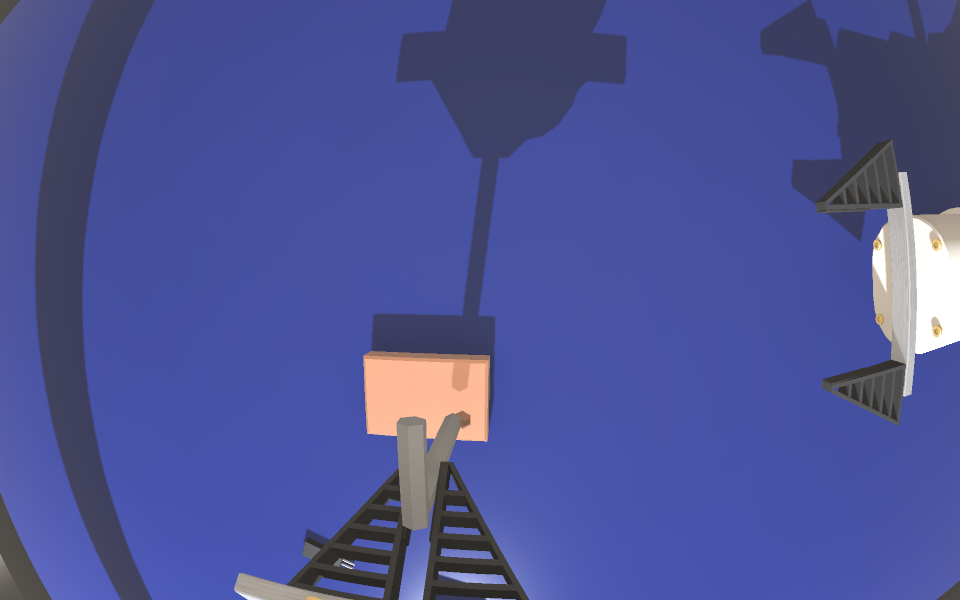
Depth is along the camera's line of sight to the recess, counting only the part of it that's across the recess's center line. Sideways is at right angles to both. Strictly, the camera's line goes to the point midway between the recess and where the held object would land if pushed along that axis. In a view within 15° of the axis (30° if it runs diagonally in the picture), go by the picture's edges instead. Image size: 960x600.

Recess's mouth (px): [462, 419]
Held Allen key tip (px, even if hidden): [453, 421]
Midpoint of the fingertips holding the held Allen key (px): [430, 466]
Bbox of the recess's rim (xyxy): [454, 411, 470, 427]
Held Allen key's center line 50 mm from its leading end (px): [431, 473]
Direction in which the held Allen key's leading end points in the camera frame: [0.05, -0.08, 1.00]
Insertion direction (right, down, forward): [0.05, -0.08, 1.00]
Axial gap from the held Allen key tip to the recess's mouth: 9 mm
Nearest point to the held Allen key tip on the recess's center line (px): [459, 426]
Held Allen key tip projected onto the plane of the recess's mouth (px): [456, 414]
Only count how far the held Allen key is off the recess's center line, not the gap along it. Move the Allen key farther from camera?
Yes
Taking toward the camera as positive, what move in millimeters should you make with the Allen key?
-1 mm
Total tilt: 0.0 deg
